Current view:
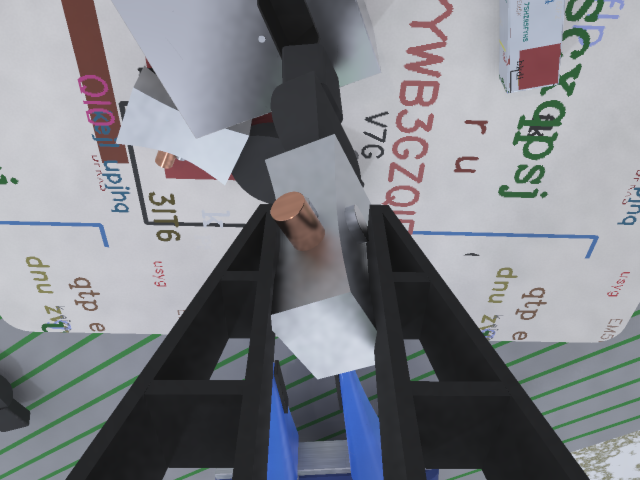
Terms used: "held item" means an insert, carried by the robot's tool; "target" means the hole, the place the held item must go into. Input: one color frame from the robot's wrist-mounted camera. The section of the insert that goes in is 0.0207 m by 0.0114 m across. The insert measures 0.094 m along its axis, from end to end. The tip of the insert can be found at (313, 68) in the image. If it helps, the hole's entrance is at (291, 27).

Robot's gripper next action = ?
Swing the insert's tail end 3 degrees to the left and 7 degrees toward the viewer, pivoting on its tip. Twist it 2 degrees clockwise, as seen from its tail end. Move the insert 7 mm to the left and 10 mm toward the viewer. Then guide it straight in.
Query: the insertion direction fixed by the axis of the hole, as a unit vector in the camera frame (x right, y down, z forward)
[0.00, -0.66, 0.75]
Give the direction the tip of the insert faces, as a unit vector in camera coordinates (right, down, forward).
[-0.05, -0.74, 0.67]
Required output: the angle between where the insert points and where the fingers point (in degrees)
7
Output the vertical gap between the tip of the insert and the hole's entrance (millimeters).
5
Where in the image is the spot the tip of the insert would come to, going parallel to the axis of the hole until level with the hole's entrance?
(313, 61)
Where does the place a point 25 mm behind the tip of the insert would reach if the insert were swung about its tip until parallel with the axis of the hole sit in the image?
(312, 110)
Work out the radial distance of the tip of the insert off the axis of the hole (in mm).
12
